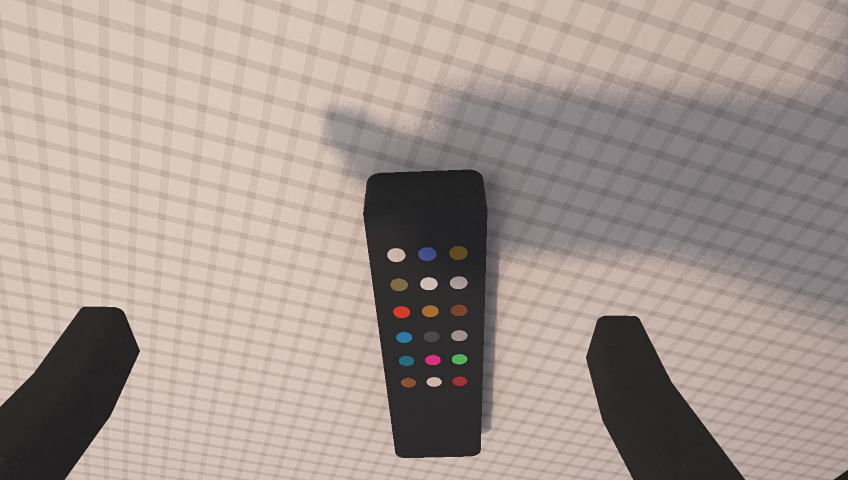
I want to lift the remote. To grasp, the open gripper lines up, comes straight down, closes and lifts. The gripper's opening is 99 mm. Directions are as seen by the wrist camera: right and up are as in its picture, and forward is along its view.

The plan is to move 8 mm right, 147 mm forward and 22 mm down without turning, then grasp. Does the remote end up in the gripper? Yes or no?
Yes

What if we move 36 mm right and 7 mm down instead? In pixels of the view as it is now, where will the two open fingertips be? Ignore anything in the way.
(298, 365) and (755, 372)

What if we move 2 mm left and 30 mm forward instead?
(178, 314) and (553, 321)

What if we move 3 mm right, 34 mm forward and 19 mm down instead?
(203, 383) and (569, 389)

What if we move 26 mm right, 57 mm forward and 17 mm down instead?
(305, 361) and (627, 366)
